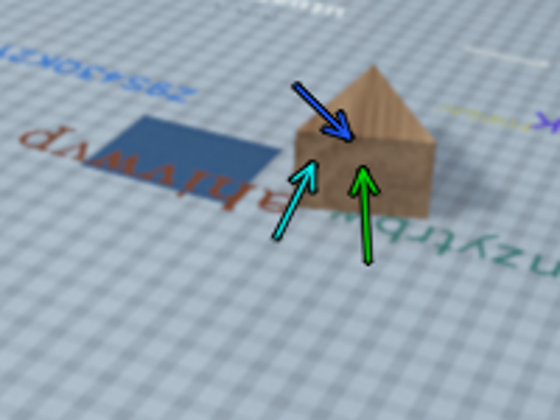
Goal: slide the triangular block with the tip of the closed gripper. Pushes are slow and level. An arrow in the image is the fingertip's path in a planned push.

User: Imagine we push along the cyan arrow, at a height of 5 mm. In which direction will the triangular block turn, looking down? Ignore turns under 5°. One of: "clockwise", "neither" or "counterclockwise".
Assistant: clockwise
